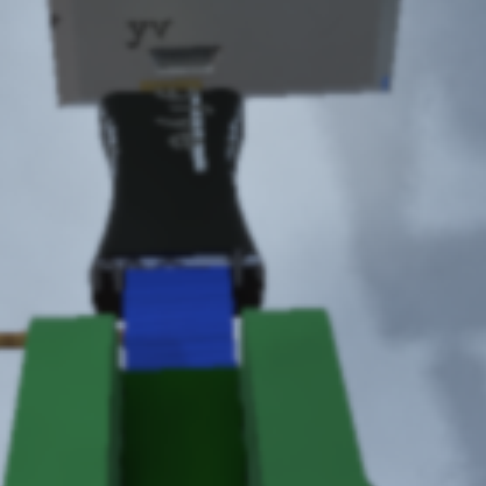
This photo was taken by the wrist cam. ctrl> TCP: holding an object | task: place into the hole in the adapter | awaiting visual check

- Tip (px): (170, 86)
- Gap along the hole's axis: 3.4 mm
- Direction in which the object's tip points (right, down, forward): [-0.03, -0.67, 0.74]
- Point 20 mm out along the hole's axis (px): (201, 208)
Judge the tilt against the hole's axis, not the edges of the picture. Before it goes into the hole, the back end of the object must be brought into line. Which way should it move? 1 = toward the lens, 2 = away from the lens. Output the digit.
2
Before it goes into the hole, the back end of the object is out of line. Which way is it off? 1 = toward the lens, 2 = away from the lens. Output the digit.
1
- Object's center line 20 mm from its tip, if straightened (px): (185, 242)
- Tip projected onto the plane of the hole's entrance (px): (168, 63)
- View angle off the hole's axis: 32°
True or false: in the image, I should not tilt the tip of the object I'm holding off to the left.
False
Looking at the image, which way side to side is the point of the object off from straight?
Right
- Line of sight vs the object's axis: 26°
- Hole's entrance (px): (185, 59)
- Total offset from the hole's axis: 1.4 mm
